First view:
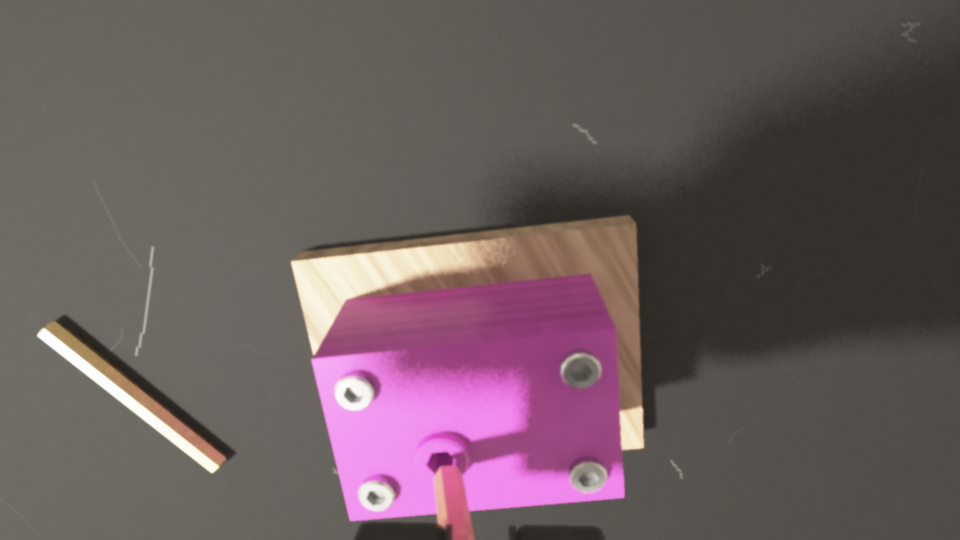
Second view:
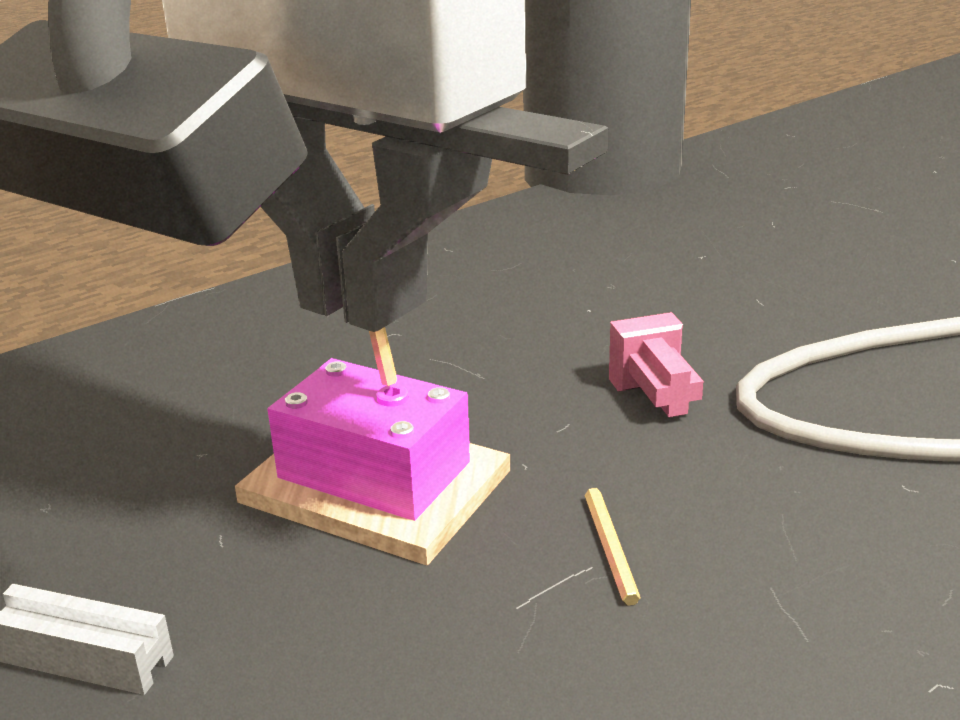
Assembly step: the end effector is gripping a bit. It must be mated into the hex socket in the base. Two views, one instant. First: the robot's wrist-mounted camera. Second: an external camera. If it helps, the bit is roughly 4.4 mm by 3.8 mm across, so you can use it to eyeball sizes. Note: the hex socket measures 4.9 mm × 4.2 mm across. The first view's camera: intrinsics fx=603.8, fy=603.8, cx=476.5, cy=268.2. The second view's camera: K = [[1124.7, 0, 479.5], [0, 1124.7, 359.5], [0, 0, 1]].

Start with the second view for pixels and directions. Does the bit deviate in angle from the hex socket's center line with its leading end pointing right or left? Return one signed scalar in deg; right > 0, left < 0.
8
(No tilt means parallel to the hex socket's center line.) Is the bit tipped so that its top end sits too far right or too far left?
left
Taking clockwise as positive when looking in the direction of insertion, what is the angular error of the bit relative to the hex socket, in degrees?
8°
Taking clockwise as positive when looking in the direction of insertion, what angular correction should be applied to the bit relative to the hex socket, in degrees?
-8°
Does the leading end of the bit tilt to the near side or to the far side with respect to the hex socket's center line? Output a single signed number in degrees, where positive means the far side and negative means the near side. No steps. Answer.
-4
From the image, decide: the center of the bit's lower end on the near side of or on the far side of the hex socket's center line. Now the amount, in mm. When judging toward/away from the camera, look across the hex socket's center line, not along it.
1 mm to the far side
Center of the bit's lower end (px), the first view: (448, 476)
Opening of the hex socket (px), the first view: (441, 463)
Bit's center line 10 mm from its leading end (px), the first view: (454, 523)
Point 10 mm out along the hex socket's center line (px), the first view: (436, 511)
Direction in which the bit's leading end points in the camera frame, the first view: [-0.14, -0.31, 0.94]
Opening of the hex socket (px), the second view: (392, 391)
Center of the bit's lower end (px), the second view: (389, 382)
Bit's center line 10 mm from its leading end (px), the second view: (381, 349)
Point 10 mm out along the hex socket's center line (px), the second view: (389, 358)
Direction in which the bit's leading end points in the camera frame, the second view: [0.17, 0.89, 0.43]
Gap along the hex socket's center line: 2 mm
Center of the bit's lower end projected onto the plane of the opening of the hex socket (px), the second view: (390, 389)
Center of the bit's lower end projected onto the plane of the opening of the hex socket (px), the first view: (448, 466)
